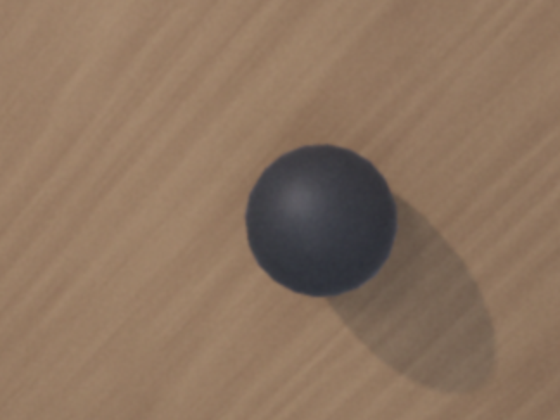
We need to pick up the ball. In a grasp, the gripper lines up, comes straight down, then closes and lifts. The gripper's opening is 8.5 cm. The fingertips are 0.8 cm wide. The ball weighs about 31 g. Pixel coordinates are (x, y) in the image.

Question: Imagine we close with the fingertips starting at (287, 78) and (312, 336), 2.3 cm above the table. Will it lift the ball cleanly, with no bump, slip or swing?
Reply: Yes.
